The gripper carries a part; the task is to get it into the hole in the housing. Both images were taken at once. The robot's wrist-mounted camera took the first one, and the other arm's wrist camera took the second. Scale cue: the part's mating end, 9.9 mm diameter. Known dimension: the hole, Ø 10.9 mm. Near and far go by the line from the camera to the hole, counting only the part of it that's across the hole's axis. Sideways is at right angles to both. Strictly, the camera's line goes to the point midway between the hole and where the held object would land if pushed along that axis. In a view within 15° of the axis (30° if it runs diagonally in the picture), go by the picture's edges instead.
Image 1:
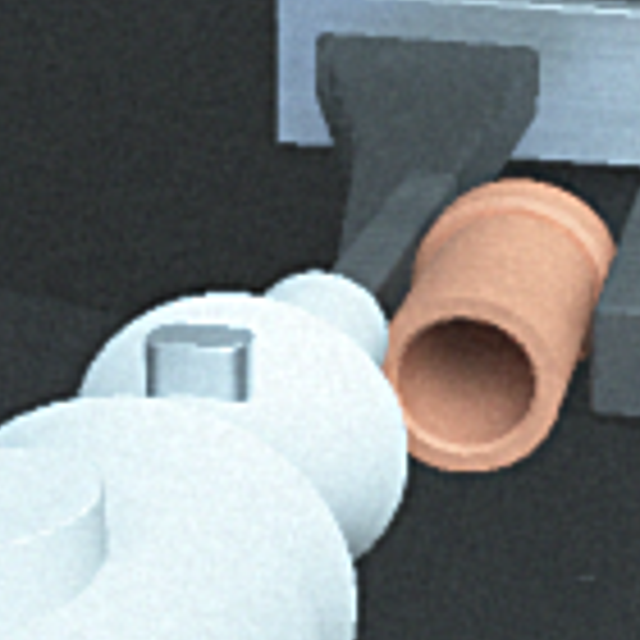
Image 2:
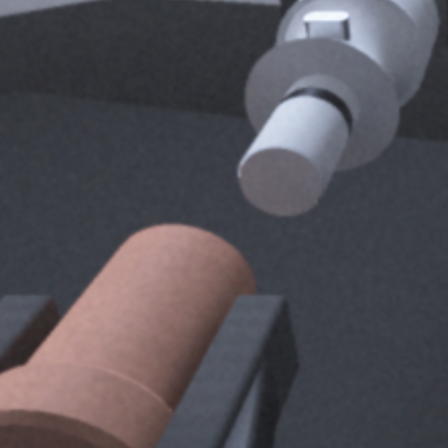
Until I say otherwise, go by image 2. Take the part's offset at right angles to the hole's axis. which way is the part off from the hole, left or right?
right

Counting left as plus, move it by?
3.1 mm

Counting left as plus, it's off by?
-3.1 mm

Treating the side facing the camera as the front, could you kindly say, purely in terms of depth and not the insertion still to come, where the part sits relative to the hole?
In front of it
